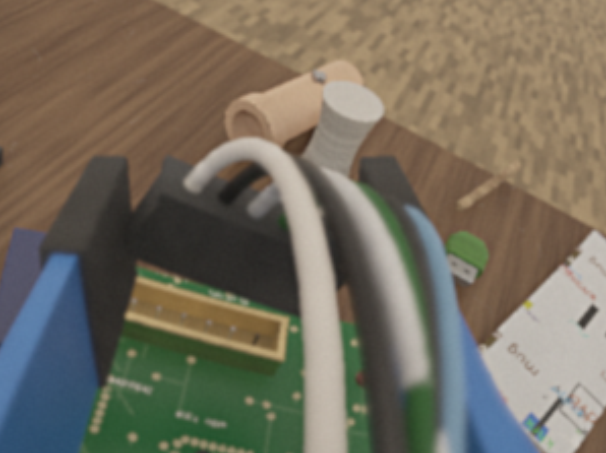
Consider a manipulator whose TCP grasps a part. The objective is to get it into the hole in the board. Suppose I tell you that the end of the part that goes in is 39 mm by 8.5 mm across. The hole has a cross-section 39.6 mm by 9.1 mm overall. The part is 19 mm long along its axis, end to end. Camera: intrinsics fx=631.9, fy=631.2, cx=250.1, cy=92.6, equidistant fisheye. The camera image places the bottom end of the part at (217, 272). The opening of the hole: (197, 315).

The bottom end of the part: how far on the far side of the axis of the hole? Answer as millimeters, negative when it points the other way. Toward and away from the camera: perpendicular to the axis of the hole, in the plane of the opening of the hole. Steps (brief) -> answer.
Leading end at (217, 272), hole at (197, 315)
Gap along the axis ≈ 27.9 mm
Pushed straight in, it lands at (191, 345)
Its miss has a component of 30.3 px towards the camera
Scale that way ≈ 3.6 px/mm
Offset = 30.3 / 3.6 = 8.4 mm
Final answer: -8.4
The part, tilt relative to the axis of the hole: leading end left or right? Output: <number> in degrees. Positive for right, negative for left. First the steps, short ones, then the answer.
Leading end at (217, 272)
10 mm back along its center line: (244, 244)
If it were straight, that would be at (228, 240)
The difference has a component of 16.3 px right
At about 5.57 px/mm, that's 16.3 / 5.57 = 2.9 mm
Its top leans asin(2.9 / 10) = 17° that way, so its leading end points left
Final answer: -17
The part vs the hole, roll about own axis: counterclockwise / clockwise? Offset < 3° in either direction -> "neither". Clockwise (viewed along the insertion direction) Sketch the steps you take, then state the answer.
Across its leading end, its midline runs from (123, 236) to (301, 302)
Matched to the hole, that would run from (126, 225) to (301, 313)
So it's rolled about 8° counterclockwise
Final answer: Counterclockwise
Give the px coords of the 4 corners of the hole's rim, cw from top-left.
(120, 276), (281, 321), (277, 352), (109, 306)
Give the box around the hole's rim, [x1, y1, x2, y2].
[109, 276, 281, 352]
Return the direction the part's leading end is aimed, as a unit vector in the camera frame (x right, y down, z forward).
[-0.52, 0.68, 0.51]
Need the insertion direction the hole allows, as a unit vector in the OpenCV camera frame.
[-0.24, 0.79, 0.57]
